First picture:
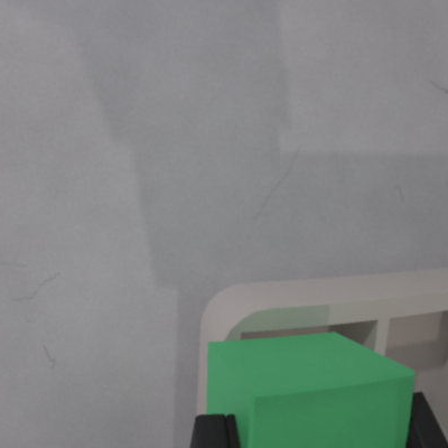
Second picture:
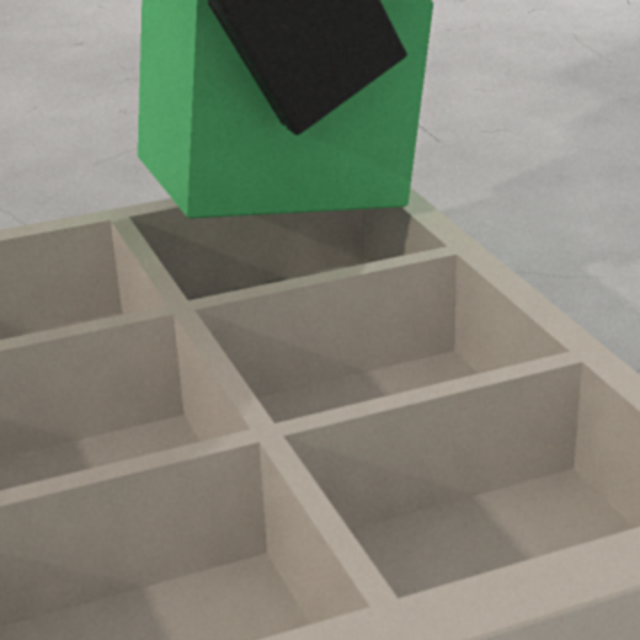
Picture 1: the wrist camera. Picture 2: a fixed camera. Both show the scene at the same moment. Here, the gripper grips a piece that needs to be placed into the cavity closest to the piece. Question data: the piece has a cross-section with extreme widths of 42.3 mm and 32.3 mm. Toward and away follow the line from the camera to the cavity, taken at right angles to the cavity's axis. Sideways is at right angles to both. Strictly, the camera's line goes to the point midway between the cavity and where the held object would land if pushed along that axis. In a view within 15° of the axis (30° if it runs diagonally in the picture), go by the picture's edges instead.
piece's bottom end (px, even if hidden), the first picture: (269, 417)
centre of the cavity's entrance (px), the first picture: (304, 410)
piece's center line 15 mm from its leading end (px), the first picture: (289, 441)
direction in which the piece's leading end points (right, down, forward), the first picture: [-0.05, 0.07, 1.00]
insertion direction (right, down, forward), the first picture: [-0.06, -0.07, 1.00]
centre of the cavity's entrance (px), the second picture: (283, 231)
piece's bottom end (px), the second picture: (269, 183)
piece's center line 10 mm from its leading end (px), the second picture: (273, 131)
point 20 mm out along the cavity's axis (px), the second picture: (277, 125)
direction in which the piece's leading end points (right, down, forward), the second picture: [-0.09, 0.88, 0.46]
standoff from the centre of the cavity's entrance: 4.7 mm
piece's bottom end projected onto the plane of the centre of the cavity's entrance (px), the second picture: (271, 206)
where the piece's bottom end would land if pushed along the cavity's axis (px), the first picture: (263, 409)

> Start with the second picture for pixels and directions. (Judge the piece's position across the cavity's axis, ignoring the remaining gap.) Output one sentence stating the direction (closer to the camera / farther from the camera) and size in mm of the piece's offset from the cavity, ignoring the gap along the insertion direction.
The piece is 11.4 mm farther from the camera.

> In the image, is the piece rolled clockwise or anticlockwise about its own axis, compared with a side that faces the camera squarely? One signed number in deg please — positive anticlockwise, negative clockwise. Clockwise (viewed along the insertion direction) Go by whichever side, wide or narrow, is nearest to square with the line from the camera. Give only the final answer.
21.5

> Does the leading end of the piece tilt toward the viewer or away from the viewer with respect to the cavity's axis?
toward

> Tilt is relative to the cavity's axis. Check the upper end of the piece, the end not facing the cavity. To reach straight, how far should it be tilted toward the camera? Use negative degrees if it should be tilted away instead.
3.2°

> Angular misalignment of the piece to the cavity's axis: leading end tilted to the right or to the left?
left

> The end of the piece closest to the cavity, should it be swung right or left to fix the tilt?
It should be swung right.

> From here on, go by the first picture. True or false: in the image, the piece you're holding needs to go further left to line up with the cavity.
False

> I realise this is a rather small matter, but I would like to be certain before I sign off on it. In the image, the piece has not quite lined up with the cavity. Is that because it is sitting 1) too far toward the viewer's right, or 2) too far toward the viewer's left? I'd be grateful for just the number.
2

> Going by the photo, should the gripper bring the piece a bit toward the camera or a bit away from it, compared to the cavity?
A bit away from the camera, 8.0 mm.

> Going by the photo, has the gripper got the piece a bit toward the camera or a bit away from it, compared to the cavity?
A bit toward the camera, 8.0 mm.
